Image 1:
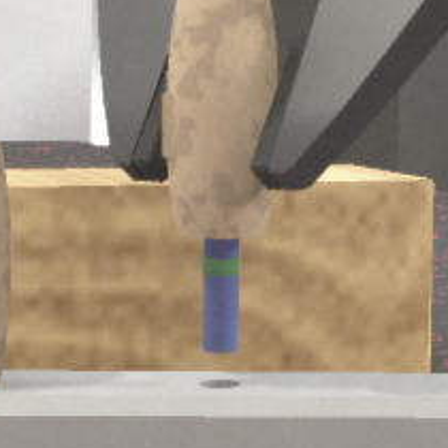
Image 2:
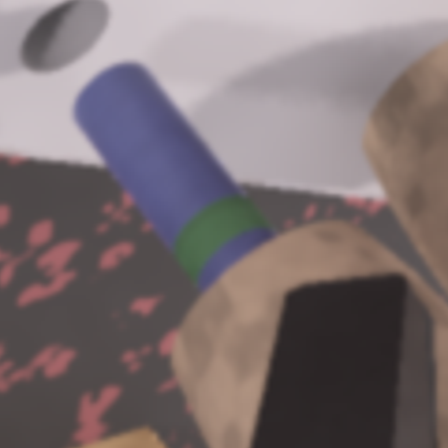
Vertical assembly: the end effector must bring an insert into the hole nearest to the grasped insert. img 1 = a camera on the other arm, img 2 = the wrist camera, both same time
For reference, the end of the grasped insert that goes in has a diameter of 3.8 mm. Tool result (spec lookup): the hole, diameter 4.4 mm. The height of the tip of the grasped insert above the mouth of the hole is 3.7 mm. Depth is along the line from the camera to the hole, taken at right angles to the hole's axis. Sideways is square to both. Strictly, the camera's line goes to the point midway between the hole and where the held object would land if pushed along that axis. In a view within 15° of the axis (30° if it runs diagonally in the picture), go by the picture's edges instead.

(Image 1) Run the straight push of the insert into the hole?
Yes. It's lined up and straight, so guide it straight in.
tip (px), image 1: [220, 349]
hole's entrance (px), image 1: [219, 383]
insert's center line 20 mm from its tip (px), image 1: [222, 161]
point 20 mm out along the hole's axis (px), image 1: [221, 196]
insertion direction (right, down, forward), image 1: [-0.02, 1.00, 0.07]
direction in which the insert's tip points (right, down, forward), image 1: [-0.02, 1.00, 0.07]
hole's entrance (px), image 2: [65, 34]
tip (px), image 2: [110, 93]
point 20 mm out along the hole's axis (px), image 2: [326, 376]
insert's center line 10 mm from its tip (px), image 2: [239, 263]
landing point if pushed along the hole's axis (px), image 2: [65, 34]
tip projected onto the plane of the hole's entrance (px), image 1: [219, 383]
